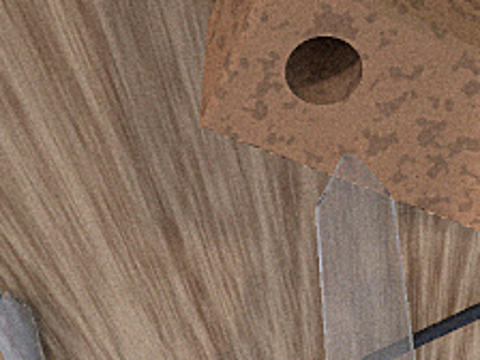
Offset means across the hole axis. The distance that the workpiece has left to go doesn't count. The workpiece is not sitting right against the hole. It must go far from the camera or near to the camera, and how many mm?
Near to the camera, by 2.2 mm.
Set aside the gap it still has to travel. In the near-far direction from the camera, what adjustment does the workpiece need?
Move it nearer the camera.
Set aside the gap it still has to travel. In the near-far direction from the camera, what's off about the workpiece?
It's too far from the camera.
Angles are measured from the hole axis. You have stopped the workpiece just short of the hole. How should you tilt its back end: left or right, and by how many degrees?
Left, 2°
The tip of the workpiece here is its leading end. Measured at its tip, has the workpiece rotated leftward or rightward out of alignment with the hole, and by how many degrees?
Leftward, 2°
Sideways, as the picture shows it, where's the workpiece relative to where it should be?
Too far right
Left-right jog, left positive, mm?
3.0 mm
